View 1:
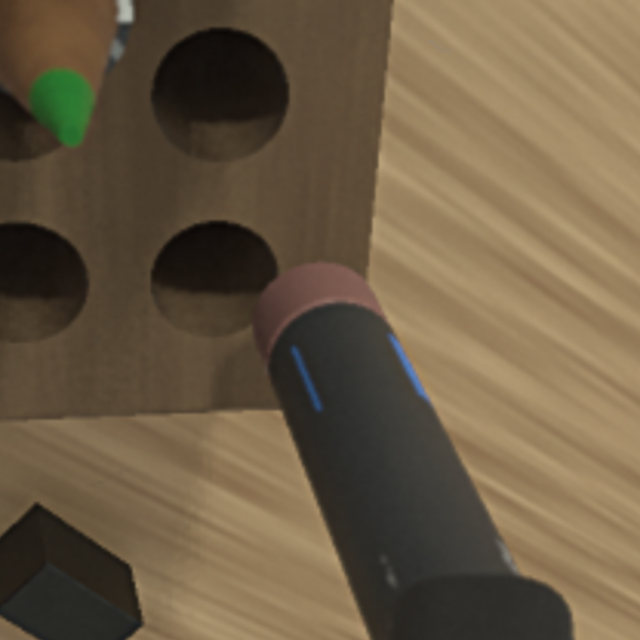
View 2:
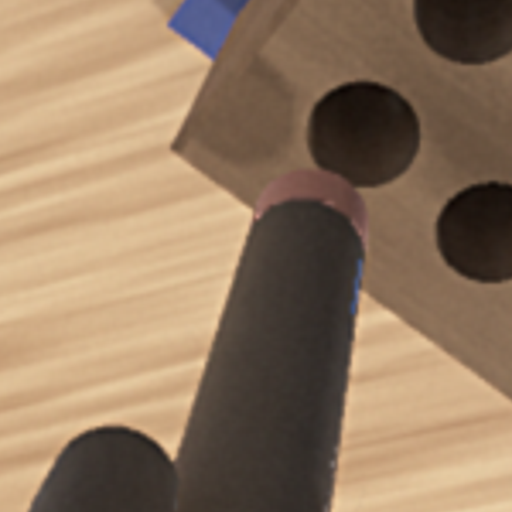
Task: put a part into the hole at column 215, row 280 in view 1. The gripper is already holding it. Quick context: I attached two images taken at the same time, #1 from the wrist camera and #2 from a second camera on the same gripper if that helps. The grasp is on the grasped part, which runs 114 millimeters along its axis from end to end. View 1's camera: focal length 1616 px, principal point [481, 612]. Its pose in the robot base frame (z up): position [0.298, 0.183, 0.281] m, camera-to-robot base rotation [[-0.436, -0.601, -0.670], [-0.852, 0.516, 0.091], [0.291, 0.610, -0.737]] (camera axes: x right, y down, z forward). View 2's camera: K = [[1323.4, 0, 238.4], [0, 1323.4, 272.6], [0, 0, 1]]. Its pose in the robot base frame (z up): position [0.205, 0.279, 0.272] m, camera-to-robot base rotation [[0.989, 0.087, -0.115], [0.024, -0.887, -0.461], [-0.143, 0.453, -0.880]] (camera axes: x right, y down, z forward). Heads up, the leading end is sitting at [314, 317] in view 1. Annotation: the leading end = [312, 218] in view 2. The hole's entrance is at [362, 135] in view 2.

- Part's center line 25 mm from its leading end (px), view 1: [361, 421]
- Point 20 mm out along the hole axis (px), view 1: [243, 356]
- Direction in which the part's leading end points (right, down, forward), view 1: [-0.29, -0.61, 0.74]
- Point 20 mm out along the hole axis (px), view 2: [353, 190]
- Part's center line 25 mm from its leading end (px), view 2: [293, 303]
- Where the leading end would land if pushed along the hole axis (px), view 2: [319, 188]
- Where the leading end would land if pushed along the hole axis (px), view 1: [296, 277]

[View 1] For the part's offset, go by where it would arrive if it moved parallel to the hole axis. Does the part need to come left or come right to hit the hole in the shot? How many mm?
Left, 9.8 mm

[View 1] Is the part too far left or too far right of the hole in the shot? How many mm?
Right, 9.8 mm

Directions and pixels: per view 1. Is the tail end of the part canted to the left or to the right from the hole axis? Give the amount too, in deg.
0 degrees

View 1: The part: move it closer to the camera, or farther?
Closer

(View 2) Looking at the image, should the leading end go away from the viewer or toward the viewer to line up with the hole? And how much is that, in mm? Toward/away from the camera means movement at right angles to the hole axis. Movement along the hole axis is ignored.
9.4 mm toward

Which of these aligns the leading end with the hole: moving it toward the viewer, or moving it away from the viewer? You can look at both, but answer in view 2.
Toward
